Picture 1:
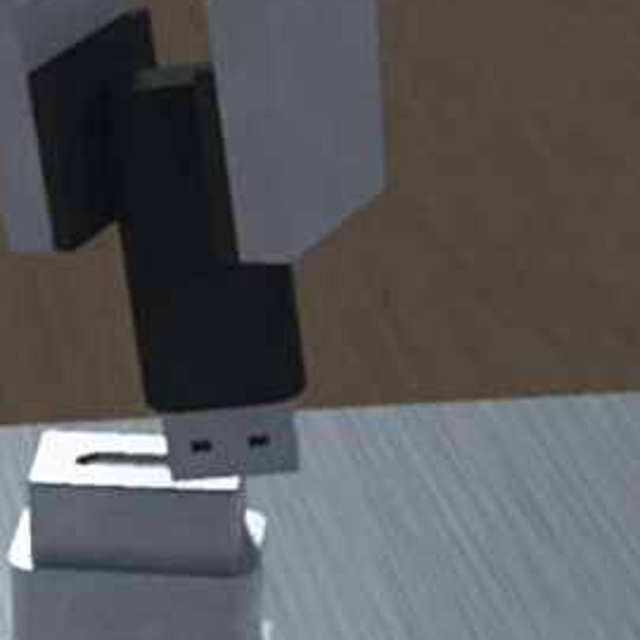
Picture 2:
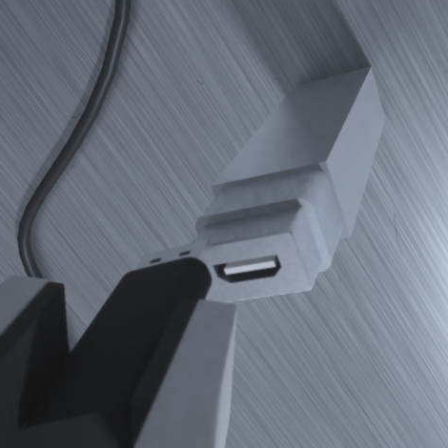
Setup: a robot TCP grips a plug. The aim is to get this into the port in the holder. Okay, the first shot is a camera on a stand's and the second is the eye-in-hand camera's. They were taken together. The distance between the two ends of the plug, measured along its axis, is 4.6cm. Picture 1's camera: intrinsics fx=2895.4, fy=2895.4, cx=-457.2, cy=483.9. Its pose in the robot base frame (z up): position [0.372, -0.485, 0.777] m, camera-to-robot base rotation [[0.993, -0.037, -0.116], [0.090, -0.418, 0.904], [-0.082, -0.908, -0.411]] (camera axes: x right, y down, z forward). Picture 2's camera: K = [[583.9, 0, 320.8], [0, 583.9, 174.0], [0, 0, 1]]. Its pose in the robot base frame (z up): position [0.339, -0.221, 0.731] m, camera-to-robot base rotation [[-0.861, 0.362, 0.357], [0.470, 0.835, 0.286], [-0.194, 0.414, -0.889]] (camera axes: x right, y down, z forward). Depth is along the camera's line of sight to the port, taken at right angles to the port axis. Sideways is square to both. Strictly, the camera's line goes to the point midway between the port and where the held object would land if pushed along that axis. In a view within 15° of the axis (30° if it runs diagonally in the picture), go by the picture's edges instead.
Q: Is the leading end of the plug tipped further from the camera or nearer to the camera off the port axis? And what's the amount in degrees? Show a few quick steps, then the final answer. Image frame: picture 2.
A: Leading end at x=180, y=255
30 mm back along its center line: x=125, y=356
If it were straight, that would be at x=101, y=360
The difference has a component of 14.6 px nearer to the camera
At about 4.48 px/mm, that's 14.6 / 4.48 = 3.3 mm
Its tail end leans asin(3.3 / 30) = 6° that way, so its leading end points further from the camera
Answer: 6° further
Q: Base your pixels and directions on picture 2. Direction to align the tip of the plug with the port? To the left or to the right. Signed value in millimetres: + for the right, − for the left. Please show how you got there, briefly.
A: Leading end at x=180, y=255, port at x=248, y=270
Gap along the axis ≈ 2.5 mm
Pushed straight in, it lands at x=185, y=249
Its miss has a component of 63.7 px to the left
Scale that way ≈ 4.95 px/mm
Offset = 63.7 / 4.95 = 12.9 mm
Answer: 12.9
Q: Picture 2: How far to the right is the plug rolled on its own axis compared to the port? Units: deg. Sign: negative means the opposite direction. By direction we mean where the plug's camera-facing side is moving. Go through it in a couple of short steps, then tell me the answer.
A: Across its leading end, its midline runs from x=176, y=246 to x=185, y=265
Matched to the port, that would run from x=176, y=246 to x=185, y=265
So it's rolled about 0°
Answer: 0
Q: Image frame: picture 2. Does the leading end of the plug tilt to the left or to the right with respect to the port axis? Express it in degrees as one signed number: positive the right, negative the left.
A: -5
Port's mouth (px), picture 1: x=138, y=460
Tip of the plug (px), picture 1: x=236, y=470
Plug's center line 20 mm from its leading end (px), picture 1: x=212, y=303
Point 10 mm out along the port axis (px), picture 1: x=138, y=379
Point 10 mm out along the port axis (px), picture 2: x=231, y=300
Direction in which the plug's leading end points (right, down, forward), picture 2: [0.06, -0.38, 0.92]
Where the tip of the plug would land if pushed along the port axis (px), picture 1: x=236, y=490
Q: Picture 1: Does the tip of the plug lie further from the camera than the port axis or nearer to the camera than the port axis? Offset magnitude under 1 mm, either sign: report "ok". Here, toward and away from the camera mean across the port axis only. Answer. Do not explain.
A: Nearer
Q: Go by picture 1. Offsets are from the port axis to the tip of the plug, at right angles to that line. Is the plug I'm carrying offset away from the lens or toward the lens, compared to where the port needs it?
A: It's offset toward the lens.
